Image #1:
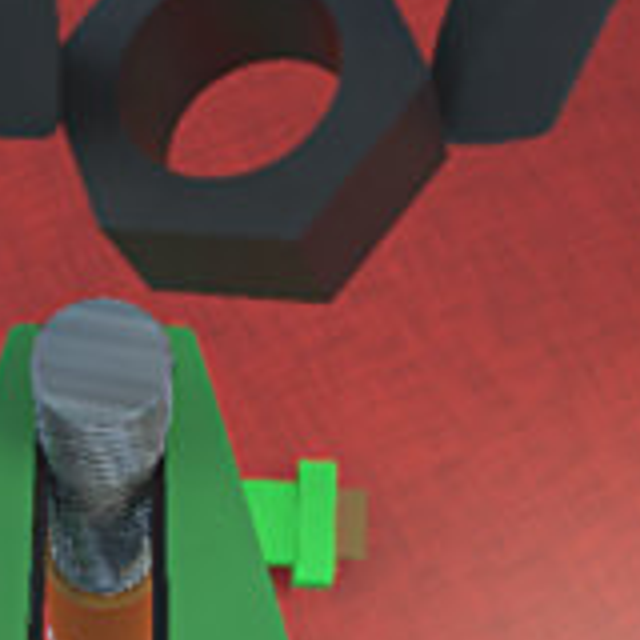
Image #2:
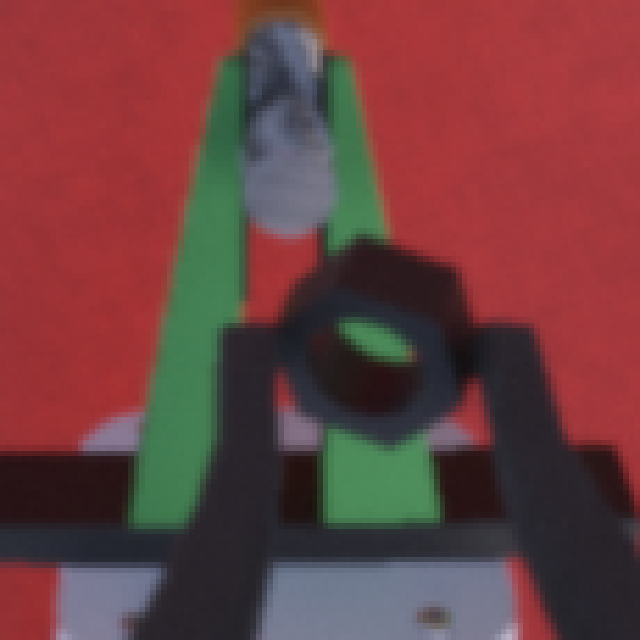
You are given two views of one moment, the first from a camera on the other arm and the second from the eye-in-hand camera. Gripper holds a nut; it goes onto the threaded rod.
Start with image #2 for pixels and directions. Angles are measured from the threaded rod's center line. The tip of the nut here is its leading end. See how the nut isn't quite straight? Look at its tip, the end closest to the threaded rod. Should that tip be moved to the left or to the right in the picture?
Left

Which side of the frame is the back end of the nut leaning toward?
Left

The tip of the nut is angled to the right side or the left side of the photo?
It is angled to the right side.

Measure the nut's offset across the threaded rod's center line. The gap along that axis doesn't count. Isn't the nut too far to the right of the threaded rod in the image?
Yes

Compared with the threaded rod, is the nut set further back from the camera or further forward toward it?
Further back

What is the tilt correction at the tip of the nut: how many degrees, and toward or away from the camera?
5.7° away from the camera

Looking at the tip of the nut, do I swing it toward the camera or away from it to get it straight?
Away
